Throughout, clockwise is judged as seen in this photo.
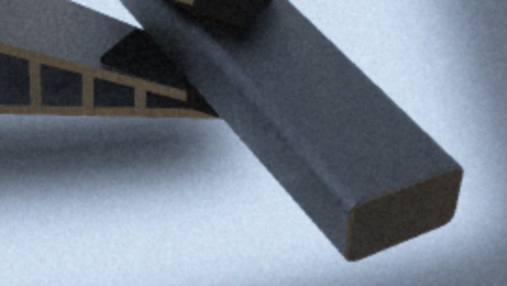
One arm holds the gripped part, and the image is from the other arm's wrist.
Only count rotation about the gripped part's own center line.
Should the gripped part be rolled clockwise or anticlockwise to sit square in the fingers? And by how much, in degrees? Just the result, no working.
clockwise, 7°
